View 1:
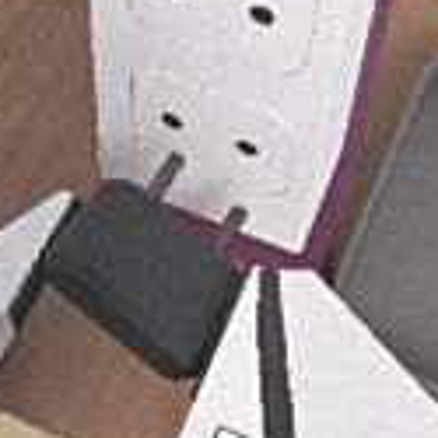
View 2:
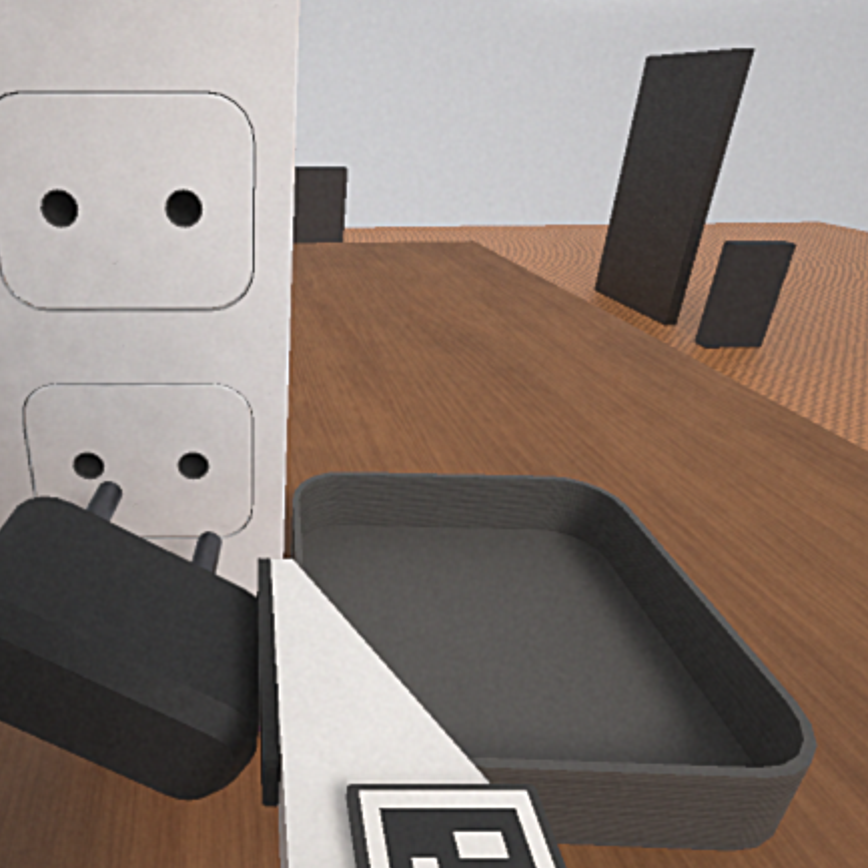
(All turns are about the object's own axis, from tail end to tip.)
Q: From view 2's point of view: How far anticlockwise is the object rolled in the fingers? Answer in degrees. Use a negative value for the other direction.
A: -28
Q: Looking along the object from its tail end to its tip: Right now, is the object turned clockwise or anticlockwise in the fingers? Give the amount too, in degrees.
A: 28° clockwise
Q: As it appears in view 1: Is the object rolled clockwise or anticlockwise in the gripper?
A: Clockwise
